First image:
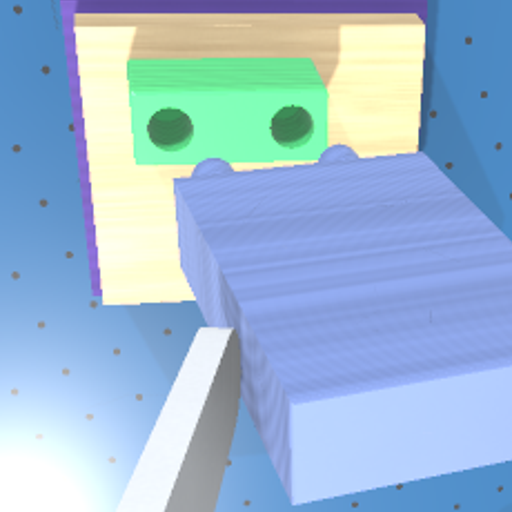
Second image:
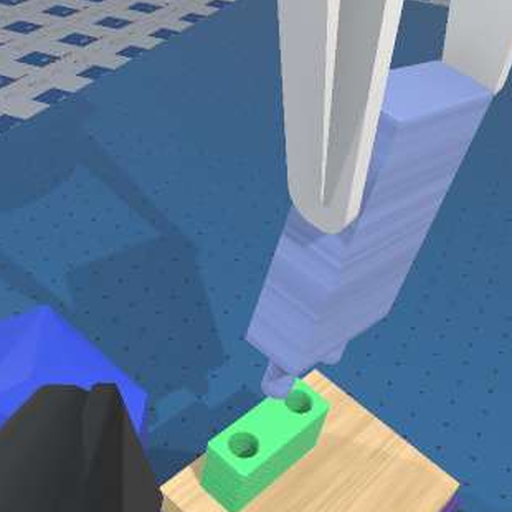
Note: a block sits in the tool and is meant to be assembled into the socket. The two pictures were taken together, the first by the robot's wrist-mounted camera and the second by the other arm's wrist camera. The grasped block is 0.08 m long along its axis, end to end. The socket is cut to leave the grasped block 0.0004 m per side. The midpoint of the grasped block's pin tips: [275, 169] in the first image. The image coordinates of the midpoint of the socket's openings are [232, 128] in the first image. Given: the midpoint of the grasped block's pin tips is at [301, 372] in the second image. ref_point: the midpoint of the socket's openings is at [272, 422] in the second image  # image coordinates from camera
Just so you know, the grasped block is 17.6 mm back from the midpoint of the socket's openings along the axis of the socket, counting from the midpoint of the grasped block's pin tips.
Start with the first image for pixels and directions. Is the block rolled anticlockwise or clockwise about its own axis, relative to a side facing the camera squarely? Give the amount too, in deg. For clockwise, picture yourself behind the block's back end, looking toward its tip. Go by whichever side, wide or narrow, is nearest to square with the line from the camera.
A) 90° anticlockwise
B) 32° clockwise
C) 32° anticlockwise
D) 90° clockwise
B
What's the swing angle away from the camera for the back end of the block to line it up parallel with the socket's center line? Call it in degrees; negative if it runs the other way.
-3
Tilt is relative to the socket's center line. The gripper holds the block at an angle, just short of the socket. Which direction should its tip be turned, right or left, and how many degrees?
Right, 8 degrees
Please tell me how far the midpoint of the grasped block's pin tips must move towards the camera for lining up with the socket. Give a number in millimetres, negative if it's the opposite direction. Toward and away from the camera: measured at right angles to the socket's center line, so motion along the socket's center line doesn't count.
2.5
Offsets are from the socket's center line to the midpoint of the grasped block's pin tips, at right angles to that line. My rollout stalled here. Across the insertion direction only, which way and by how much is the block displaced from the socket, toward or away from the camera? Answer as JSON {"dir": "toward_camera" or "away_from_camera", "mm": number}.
{"dir": "away_from_camera", "mm": 2.5}
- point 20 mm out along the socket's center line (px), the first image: [244, 170]
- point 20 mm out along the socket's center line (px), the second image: [286, 374]
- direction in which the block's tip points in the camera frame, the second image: [-0.31, 0.75, 0.58]
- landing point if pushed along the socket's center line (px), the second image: [288, 413]
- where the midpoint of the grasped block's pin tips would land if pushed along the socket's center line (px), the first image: [262, 133]
